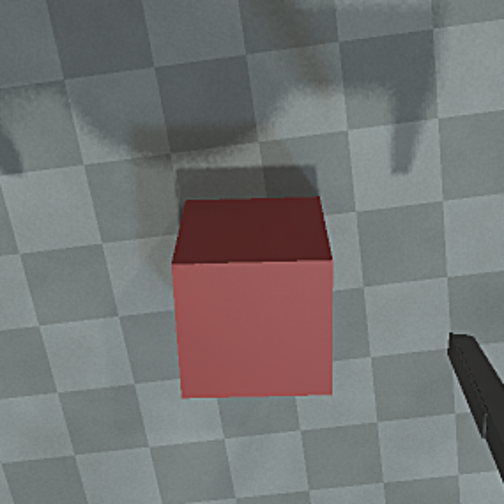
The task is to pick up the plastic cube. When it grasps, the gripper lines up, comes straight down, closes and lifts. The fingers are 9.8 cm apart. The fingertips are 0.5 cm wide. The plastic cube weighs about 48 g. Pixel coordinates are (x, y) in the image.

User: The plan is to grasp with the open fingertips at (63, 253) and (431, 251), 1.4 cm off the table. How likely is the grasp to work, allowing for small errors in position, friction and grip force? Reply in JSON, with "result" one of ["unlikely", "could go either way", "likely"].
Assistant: {"result": "likely"}
